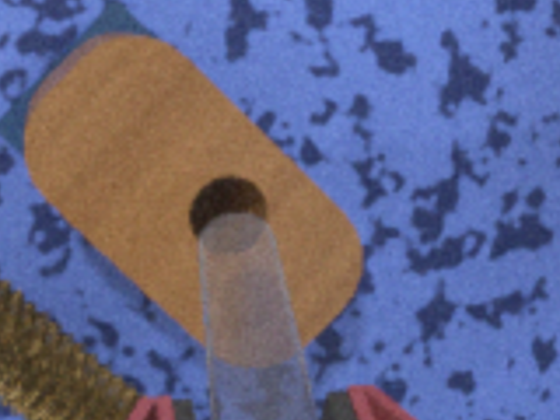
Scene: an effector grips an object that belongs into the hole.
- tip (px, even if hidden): [236, 244]
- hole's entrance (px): [228, 215]
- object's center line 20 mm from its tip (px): [248, 316]
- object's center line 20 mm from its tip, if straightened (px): [267, 279]
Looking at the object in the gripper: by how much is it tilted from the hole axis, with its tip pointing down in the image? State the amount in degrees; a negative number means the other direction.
-14
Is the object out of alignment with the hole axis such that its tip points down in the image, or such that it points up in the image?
up
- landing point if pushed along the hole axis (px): [210, 215]
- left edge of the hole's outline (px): [189, 216]
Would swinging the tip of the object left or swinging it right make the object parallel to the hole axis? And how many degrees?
6 degrees left
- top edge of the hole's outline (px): [229, 175]
